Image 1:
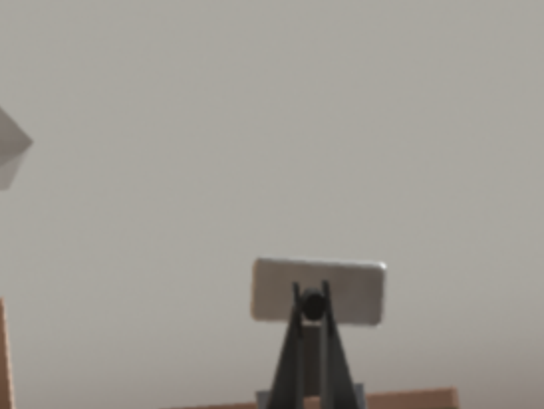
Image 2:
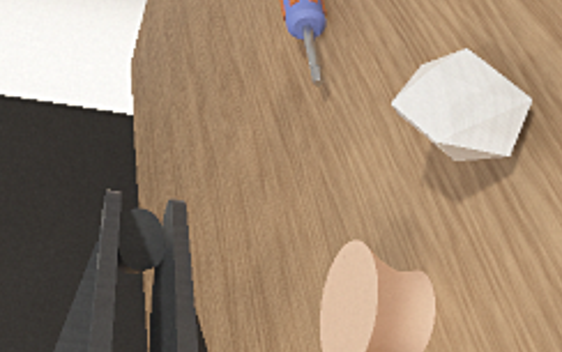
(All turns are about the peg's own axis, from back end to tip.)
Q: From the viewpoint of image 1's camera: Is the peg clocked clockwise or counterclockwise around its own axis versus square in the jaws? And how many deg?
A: Clockwise, 17°
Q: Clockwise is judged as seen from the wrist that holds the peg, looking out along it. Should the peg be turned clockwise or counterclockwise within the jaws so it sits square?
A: Clockwise
